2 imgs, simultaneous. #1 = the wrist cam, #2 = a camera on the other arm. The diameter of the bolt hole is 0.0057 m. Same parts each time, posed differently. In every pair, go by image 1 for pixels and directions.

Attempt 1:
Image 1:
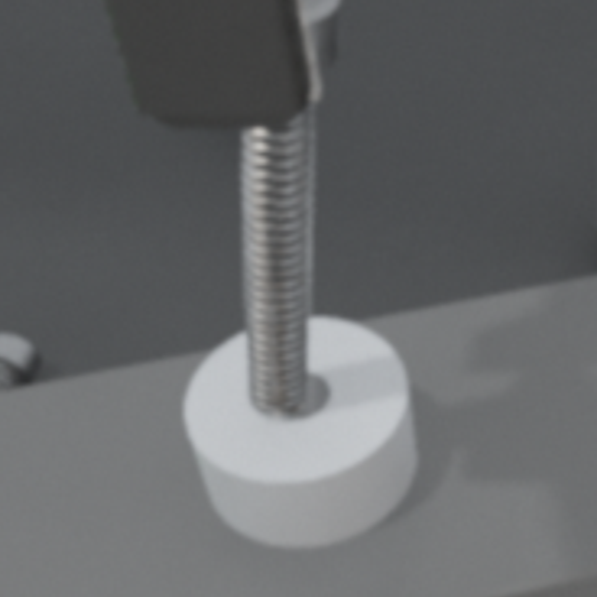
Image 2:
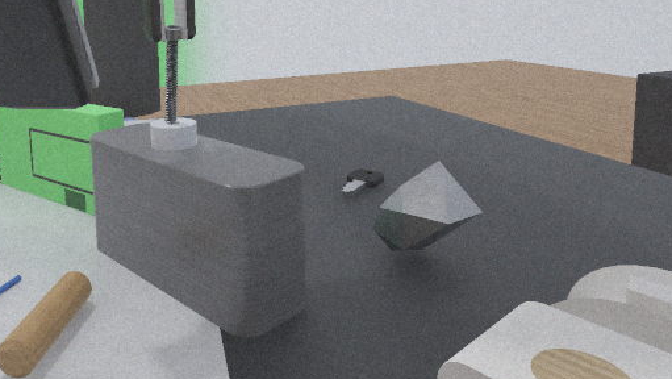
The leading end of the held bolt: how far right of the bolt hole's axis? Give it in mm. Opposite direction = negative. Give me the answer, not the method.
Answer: -1.6
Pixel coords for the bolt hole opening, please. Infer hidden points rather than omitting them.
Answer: (296, 395)
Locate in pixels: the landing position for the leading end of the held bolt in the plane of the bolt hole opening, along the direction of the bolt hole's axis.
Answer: (279, 401)
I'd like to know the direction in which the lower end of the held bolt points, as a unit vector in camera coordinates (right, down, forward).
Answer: [-0.16, 0.66, 0.74]

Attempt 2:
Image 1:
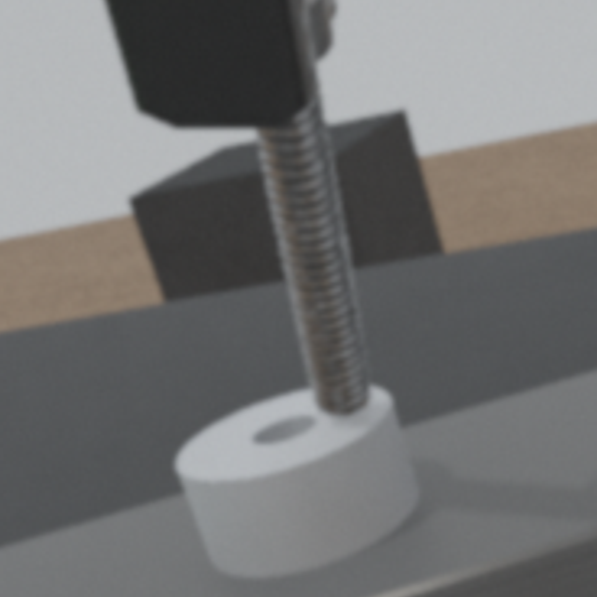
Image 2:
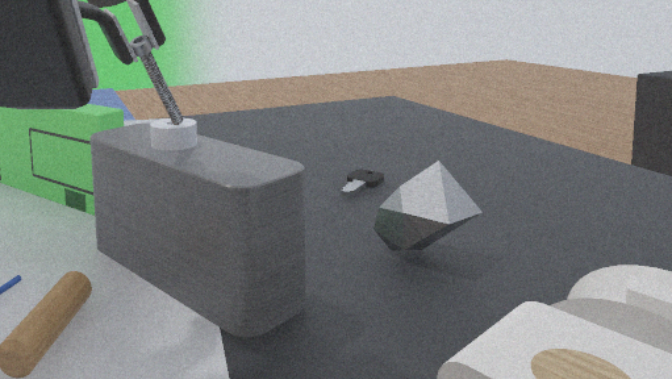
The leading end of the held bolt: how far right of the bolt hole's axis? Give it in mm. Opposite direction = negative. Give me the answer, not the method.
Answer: 5.5
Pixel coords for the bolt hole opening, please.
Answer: (284, 429)
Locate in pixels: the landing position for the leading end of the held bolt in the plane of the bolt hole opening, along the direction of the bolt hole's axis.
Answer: (349, 416)
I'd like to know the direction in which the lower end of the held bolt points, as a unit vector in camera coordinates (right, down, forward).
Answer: [0.00, 0.66, 0.75]

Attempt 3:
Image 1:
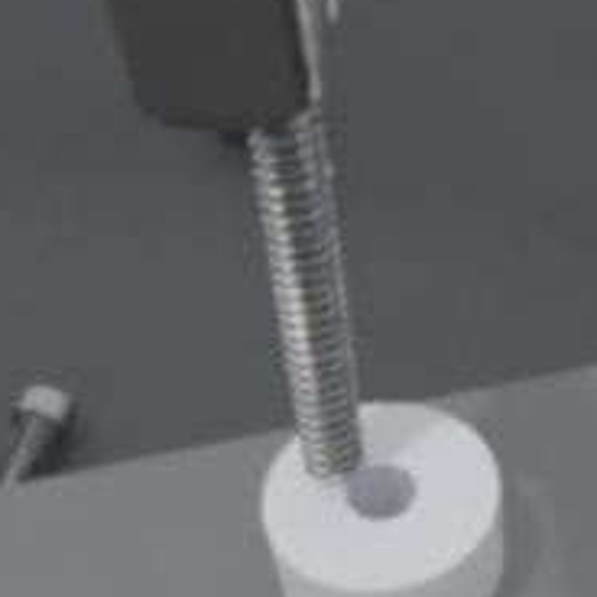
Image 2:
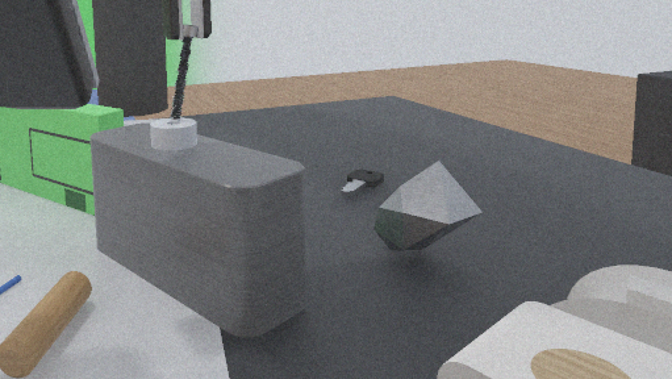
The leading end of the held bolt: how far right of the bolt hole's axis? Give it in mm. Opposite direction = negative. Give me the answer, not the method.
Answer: -3.1
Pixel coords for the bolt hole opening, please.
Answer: (381, 491)
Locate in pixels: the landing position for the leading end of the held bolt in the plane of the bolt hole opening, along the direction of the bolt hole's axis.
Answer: (336, 468)
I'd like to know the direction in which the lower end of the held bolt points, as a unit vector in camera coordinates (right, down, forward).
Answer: [0.01, 0.80, 0.60]

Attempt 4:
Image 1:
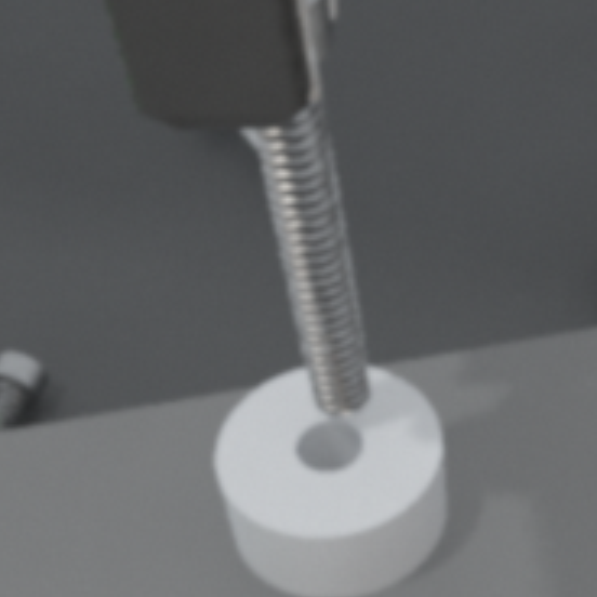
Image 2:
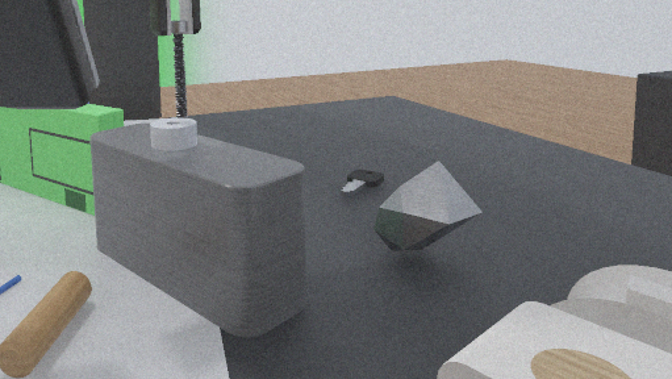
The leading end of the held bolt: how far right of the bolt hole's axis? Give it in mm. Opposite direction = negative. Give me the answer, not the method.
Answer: 1.7
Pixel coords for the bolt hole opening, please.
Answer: (329, 446)
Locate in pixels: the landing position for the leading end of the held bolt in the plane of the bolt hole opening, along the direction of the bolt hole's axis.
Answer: (345, 413)
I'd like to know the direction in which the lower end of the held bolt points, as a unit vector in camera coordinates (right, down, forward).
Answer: [0.00, 0.66, 0.75]

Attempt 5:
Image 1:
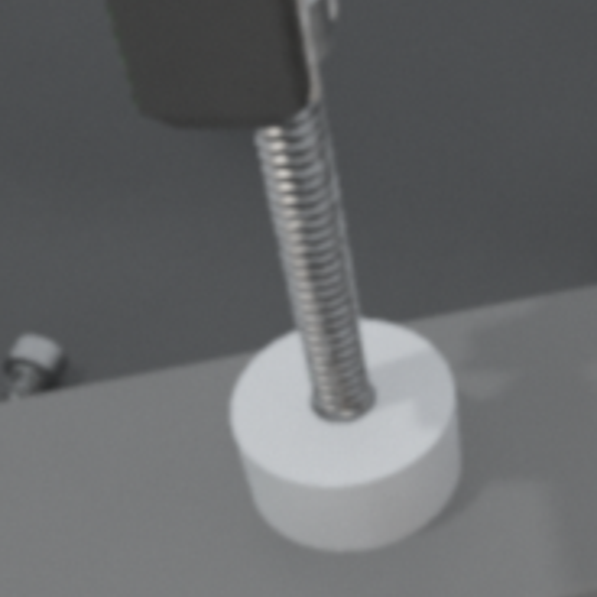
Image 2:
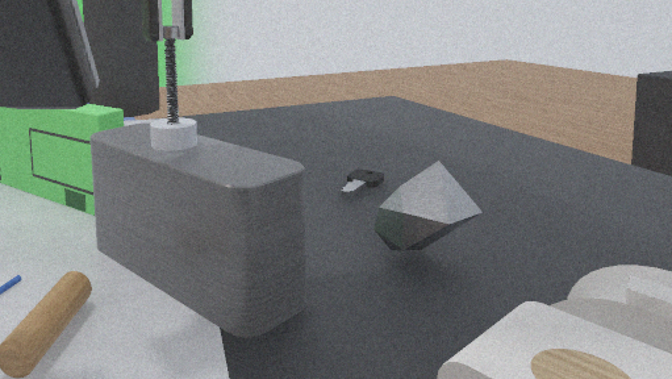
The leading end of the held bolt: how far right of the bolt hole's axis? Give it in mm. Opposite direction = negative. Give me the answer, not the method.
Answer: 0.0
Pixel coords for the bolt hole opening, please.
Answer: (343, 398)
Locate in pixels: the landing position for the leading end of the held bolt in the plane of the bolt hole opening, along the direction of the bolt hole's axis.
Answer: (343, 398)
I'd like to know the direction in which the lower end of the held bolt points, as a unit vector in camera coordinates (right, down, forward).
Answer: [0.00, 0.66, 0.75]
